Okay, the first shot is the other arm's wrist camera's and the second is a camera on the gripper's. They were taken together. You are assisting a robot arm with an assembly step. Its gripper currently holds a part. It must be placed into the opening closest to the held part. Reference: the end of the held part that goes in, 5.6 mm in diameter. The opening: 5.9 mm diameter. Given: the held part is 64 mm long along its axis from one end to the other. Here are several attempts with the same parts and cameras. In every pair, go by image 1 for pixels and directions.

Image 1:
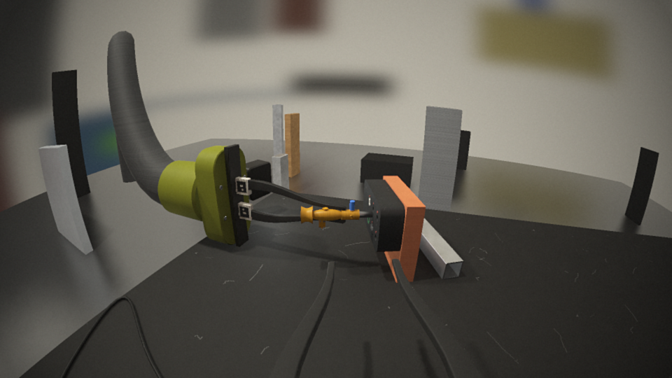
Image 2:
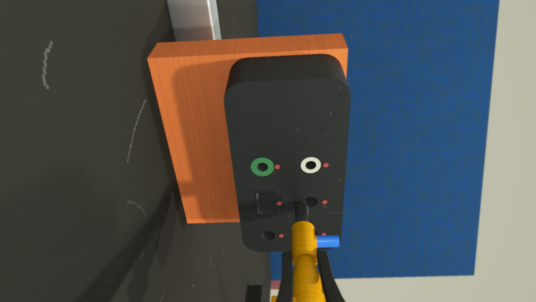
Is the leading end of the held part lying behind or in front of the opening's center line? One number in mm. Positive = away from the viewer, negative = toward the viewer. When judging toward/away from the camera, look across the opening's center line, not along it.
-0.2

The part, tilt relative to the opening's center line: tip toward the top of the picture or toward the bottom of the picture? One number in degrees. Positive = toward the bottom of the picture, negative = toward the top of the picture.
0

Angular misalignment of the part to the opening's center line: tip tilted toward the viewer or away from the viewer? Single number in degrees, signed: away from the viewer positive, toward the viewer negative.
0

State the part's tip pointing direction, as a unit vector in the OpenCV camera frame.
[1.00, 0.00, 0.07]

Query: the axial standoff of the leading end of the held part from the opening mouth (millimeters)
1.0 mm

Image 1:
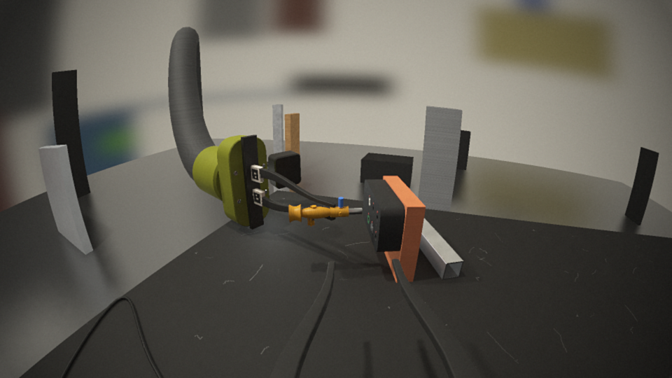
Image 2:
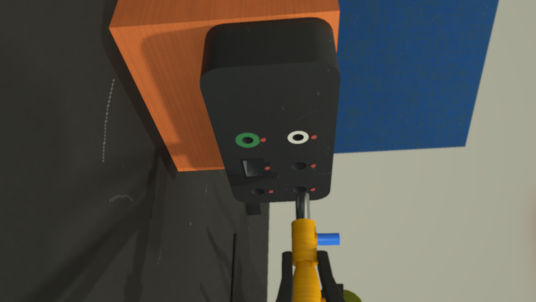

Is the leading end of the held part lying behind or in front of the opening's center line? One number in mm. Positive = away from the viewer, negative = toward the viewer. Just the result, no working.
-4.3

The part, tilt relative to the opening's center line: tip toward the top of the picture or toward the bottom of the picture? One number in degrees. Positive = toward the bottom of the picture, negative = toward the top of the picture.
-2

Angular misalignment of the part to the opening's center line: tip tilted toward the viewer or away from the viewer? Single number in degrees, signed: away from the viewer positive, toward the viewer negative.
1

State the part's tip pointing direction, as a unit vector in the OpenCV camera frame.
[1.00, -0.04, 0.08]

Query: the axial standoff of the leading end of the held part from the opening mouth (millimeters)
11.1 mm
